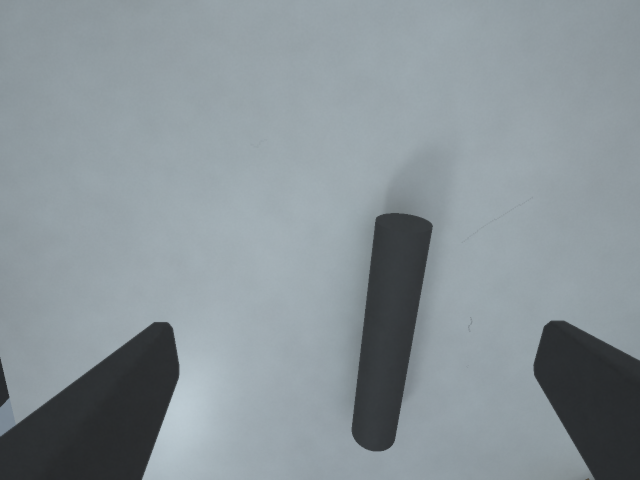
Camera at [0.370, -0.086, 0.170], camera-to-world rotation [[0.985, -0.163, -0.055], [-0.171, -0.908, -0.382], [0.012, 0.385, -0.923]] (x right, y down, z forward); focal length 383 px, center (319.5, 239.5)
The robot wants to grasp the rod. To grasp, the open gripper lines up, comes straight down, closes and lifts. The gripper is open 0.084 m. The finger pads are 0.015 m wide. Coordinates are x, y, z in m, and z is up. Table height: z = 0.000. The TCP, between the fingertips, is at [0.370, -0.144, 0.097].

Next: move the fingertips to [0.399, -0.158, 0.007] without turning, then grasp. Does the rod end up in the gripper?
Yes

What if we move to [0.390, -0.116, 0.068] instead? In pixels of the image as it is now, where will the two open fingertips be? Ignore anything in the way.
[250, 182] and [558, 182]

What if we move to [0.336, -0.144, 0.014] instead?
[164, 236] and [356, 236]
